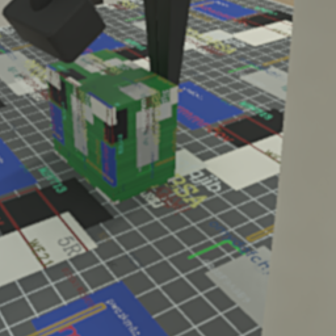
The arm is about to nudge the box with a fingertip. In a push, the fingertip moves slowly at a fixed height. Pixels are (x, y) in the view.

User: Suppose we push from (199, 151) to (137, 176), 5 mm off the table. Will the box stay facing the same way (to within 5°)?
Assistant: No

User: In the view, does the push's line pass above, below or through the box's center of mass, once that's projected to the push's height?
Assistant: Below it

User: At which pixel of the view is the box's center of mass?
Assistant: (110, 122)

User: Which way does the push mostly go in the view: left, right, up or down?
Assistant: left
